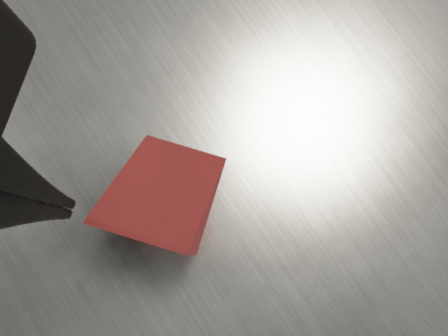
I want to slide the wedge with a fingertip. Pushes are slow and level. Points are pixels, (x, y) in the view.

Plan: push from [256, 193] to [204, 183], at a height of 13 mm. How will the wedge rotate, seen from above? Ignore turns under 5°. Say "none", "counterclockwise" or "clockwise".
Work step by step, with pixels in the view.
In the view, it goes mostly left.
The center of mass is at [161, 204].
The push's line passes above the center of mass.
Pushing left, above the center of mass, turns it counterclockwise.
Answer: counterclockwise
